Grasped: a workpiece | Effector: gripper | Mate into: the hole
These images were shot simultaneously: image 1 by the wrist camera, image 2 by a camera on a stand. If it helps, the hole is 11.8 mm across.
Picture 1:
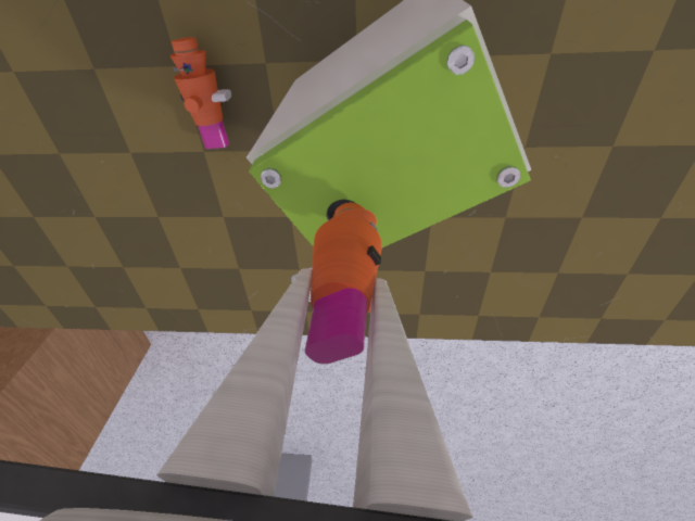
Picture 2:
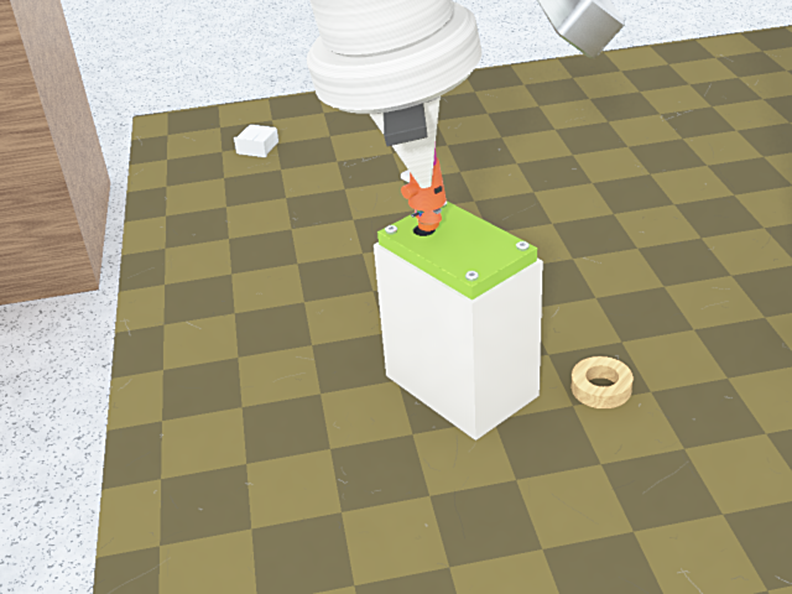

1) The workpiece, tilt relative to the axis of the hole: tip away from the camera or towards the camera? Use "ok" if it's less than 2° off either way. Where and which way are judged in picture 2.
ok
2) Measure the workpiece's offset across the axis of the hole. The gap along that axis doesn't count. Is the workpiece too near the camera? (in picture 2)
Yes
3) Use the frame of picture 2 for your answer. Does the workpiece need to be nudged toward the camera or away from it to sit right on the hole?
Away from it
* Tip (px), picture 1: x=351, y=216
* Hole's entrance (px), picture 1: x=344, y=215
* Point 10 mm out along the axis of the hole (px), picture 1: x=342, y=232
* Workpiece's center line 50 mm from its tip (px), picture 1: x=335, y=336
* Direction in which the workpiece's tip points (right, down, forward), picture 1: [0.09, -0.65, 0.76]
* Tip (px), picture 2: x=428, y=225
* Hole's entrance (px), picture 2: x=424, y=230
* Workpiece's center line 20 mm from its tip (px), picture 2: x=426, y=193
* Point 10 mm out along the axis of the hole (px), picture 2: x=423, y=214
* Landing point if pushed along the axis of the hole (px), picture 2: x=429, y=231
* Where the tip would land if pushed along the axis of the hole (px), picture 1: x=352, y=210
